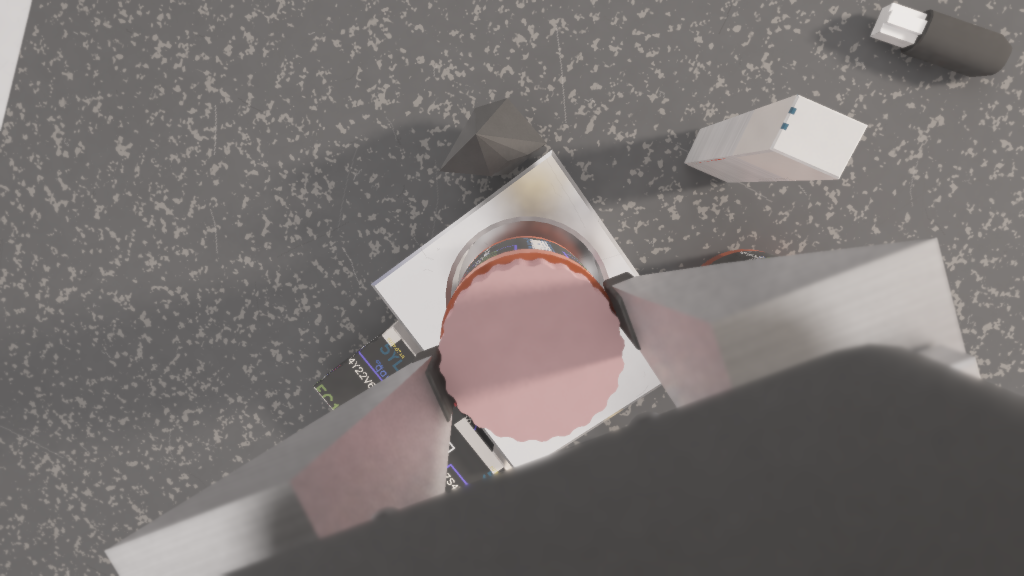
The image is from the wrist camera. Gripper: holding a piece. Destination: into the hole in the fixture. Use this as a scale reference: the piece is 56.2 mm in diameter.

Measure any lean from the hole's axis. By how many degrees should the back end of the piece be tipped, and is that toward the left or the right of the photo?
2.4°, toward the left.

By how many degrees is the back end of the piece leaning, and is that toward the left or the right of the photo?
2.4°, toward the right.

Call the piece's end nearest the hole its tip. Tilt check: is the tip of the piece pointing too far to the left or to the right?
left

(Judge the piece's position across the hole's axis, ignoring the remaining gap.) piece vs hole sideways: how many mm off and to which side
0.9 mm, left

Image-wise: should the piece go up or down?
Up

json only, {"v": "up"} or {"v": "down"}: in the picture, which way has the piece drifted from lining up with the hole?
{"v": "down"}
